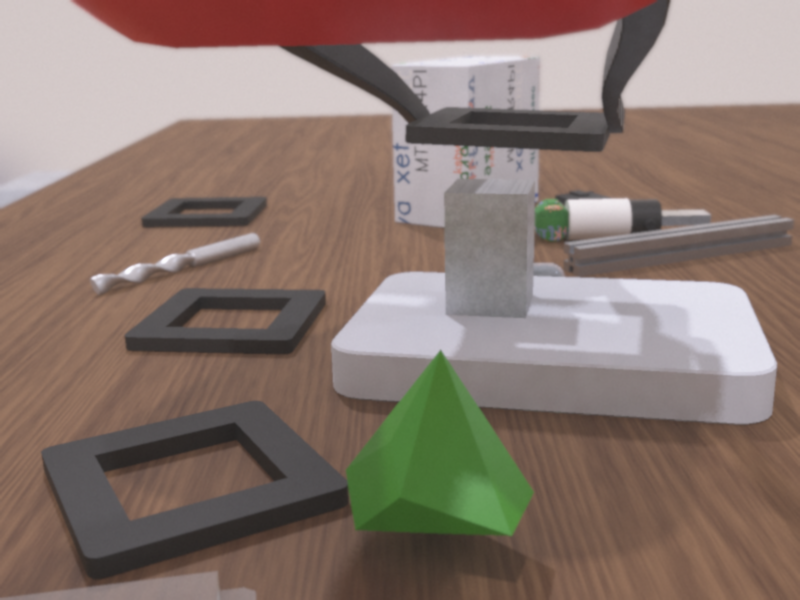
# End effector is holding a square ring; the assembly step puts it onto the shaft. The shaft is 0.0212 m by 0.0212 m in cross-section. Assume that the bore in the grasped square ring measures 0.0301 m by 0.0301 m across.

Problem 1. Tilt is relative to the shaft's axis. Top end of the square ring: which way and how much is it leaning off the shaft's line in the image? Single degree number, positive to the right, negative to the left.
2.0°
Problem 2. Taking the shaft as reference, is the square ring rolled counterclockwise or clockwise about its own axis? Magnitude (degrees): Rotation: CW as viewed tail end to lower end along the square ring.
2.5° clockwise
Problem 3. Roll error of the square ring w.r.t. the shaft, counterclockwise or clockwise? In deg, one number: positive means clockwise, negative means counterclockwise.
2.5
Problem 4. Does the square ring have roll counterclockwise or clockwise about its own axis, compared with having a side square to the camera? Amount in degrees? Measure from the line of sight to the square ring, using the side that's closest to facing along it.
8.2° clockwise
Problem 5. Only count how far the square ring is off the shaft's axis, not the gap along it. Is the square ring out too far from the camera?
Yes
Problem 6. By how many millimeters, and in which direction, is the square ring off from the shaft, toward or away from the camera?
7.5 mm away from the camera
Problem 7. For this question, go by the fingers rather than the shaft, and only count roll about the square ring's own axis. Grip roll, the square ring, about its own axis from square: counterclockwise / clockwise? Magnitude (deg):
4.1° counterclockwise
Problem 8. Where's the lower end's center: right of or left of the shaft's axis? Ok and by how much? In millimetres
6.3 mm right
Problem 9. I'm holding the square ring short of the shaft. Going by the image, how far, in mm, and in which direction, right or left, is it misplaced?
6.3 mm, right
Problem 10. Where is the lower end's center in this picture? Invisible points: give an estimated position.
(515, 135)
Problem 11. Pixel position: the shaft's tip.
(491, 186)
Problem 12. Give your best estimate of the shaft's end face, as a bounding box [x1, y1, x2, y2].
[444, 178, 535, 194]
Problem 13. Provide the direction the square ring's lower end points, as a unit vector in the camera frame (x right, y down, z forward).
[-0.01, 0.95, 0.30]
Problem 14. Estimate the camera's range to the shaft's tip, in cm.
24.7 cm
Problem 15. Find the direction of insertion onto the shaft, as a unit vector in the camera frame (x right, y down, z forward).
[0.03, 0.96, 0.29]
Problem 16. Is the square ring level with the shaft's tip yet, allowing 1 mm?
no
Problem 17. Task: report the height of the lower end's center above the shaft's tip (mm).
12.2
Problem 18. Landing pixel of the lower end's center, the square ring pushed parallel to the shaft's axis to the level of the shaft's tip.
(514, 180)
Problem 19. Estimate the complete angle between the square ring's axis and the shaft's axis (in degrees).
2.0
